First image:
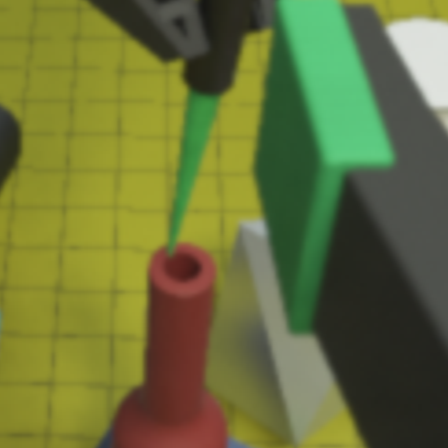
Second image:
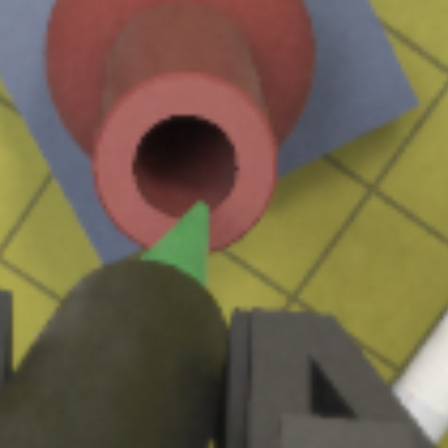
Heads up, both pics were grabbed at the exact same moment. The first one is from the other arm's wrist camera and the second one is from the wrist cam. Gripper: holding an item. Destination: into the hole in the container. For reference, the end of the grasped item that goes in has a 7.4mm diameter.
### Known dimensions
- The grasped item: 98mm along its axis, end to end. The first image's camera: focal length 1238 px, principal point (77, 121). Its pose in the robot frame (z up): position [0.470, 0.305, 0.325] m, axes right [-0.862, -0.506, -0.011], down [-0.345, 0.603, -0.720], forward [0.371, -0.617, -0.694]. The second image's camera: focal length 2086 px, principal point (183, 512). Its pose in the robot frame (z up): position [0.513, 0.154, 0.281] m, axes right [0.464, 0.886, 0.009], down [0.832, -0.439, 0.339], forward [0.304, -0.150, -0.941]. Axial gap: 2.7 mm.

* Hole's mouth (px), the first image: (182, 266)
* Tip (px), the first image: (170, 252)
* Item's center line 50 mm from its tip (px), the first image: (205, 88)
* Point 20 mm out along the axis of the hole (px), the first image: (186, 207)
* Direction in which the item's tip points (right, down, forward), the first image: [-0.09, 0.72, 0.69]
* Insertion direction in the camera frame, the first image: [0.01, 0.72, 0.69]
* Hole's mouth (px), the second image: (185, 167)
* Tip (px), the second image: (200, 211)
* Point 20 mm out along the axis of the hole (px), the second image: (187, 217)
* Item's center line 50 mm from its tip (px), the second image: (144, 339)
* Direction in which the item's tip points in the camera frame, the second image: [0.07, -0.29, 0.95]
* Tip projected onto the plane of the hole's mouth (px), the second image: (199, 205)
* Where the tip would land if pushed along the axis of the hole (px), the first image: (169, 259)
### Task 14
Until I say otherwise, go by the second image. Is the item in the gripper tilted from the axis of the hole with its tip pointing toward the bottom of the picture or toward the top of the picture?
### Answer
Down
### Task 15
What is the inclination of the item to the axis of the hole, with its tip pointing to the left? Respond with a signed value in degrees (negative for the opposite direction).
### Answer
-5
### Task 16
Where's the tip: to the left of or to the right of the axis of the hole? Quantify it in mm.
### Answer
Right, 1 mm
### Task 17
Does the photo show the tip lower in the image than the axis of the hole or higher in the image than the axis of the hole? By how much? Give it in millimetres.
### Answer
Lower, 3 mm
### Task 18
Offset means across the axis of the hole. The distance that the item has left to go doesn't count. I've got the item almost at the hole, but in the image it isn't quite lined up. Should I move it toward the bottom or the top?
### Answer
top
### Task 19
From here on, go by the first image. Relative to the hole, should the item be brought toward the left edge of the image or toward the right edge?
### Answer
It should be brought toward the right edge.
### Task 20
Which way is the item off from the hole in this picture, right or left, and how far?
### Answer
Left, 3 mm
